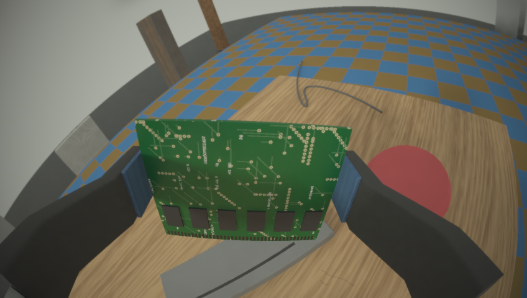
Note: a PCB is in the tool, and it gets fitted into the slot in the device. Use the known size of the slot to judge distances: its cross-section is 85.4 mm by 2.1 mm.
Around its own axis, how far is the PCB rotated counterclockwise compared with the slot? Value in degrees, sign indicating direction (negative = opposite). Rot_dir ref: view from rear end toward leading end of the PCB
-25
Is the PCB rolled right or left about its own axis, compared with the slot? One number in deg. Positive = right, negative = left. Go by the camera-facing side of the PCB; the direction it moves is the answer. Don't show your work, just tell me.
-25
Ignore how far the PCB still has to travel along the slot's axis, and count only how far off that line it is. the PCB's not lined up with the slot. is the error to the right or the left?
to the right
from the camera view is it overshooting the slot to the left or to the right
to the right
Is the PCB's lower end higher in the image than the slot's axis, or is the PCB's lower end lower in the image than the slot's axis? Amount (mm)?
Higher, 12 mm
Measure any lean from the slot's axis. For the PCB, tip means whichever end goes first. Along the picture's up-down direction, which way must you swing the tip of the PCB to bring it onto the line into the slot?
Upward
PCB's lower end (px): x=240, y=239
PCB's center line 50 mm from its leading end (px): x=240, y=165
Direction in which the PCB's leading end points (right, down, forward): [-0.07, 0.86, 0.51]
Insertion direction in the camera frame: [0.27, 0.70, 0.66]
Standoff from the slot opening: 35 mm
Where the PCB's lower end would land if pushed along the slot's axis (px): x=258, y=258
